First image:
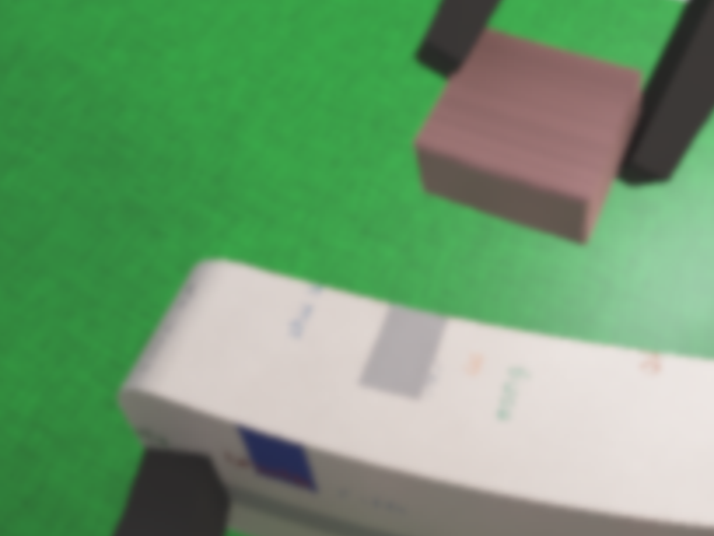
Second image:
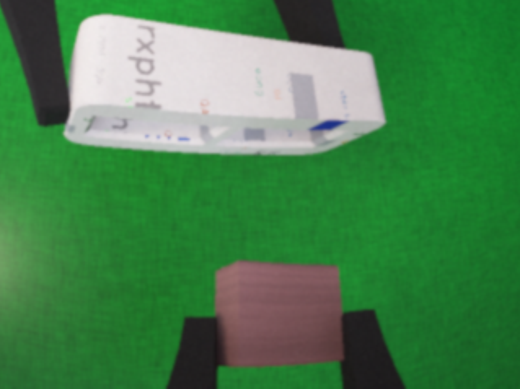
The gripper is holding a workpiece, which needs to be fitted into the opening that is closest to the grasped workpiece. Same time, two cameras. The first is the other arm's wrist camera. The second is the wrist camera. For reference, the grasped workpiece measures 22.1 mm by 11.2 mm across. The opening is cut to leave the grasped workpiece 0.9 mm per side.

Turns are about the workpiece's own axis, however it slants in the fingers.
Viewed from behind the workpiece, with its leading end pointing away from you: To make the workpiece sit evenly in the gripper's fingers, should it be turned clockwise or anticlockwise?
anticlockwise

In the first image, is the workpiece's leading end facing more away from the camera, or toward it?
toward

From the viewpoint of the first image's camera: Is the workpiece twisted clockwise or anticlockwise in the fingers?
anticlockwise

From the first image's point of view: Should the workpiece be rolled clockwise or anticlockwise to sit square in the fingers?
clockwise
